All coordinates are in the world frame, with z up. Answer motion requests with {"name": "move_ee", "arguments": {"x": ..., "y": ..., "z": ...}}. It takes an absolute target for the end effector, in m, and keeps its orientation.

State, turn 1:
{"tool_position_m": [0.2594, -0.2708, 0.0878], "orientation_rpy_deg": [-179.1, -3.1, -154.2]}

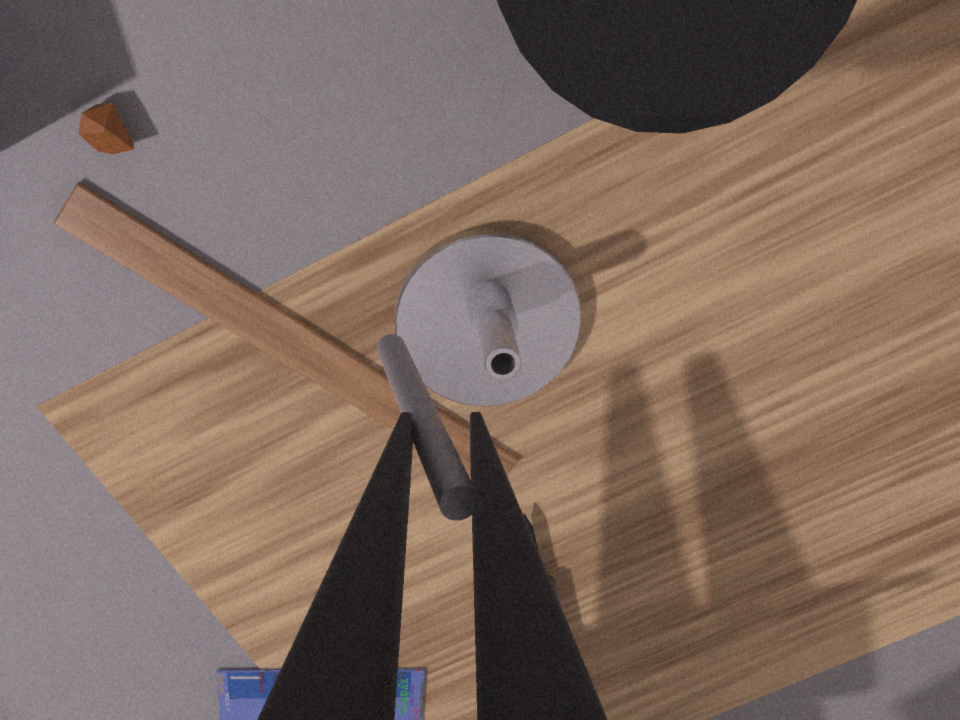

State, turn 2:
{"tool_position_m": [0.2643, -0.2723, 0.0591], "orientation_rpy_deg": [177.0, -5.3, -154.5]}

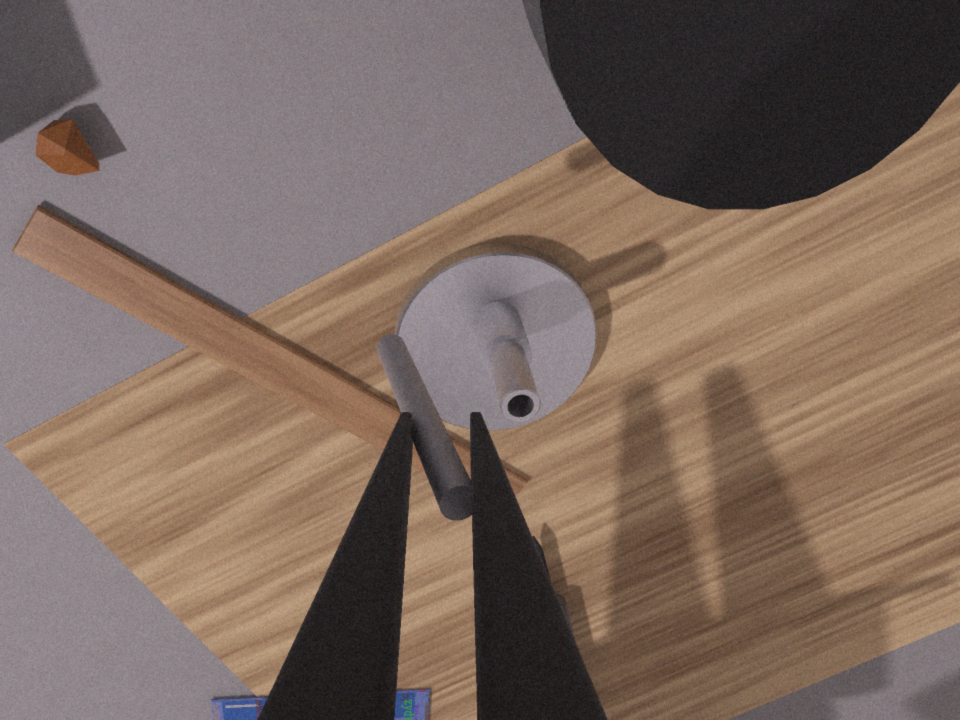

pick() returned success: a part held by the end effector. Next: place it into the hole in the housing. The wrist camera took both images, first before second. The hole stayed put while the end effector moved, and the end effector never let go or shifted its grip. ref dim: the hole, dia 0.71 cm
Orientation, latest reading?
[177.0, -5.3, -154.5]

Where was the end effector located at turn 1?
[0.2594, -0.2708, 0.0878]

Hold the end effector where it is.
{"name": "move_ee", "arguments": {"x": 0.2643, "y": -0.2723, "z": 0.0591}}
